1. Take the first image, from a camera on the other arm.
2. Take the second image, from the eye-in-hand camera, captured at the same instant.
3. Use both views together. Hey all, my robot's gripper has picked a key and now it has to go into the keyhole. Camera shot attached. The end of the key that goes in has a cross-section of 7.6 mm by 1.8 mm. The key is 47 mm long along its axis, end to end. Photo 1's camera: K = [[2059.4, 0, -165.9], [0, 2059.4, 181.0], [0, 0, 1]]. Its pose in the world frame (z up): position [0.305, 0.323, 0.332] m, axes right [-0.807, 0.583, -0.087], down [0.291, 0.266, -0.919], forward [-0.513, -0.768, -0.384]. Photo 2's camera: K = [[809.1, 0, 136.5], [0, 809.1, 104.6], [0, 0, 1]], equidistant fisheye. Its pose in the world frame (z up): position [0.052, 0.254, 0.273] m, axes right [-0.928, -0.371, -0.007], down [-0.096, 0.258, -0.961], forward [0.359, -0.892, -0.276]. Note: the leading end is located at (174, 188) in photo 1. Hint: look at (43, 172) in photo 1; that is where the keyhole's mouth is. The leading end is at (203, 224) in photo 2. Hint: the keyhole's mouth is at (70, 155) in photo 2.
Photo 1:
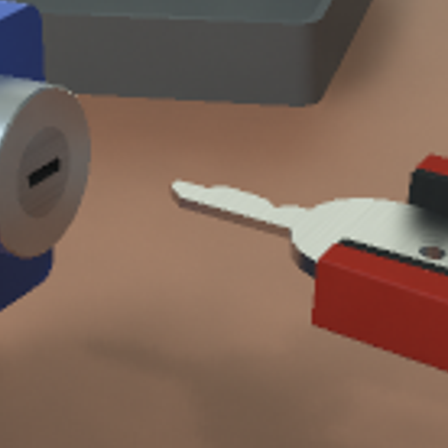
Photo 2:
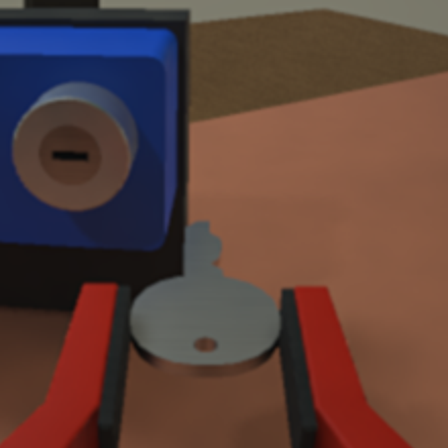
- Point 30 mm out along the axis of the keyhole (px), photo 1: (225, 212)
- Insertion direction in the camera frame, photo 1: [-0.77, -0.18, 0.61]
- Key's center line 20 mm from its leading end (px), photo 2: (204, 277)
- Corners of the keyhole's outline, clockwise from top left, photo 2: (51, 150), (88, 151), (88, 161), (51, 159)
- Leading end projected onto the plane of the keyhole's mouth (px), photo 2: (204, 216)
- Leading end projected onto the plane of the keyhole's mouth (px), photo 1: (150, 183)

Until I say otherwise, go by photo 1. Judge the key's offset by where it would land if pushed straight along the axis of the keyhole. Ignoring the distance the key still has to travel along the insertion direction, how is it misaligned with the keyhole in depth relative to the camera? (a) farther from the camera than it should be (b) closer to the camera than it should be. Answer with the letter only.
a

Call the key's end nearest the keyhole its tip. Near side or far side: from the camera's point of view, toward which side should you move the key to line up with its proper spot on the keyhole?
Near side

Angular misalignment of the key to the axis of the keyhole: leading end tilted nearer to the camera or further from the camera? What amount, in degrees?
6° nearer

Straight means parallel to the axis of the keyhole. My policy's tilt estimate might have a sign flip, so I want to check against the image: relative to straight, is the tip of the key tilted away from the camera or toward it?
The tip is tilted toward the camera.

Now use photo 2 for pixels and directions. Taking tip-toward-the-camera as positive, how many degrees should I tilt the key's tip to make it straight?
-4 degrees
